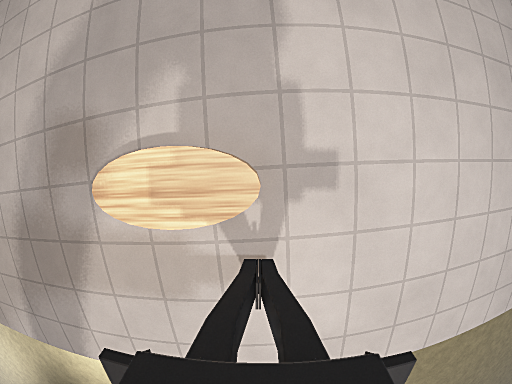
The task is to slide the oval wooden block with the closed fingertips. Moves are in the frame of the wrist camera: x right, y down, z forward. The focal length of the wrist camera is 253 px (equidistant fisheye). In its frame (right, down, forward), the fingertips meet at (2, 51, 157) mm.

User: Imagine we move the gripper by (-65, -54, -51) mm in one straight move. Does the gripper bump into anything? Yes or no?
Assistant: No

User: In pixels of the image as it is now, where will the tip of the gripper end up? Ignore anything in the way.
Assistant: (120, 185)

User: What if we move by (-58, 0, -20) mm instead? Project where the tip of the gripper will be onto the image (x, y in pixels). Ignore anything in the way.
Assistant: (161, 277)
